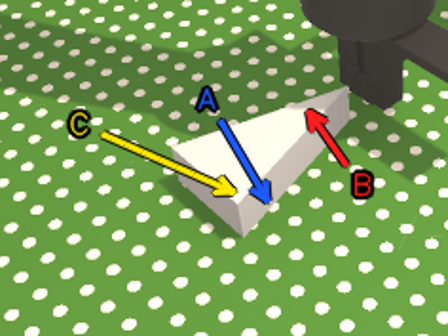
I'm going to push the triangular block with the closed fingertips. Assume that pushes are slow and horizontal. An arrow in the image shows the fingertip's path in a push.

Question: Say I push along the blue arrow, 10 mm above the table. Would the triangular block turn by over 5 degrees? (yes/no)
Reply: yes
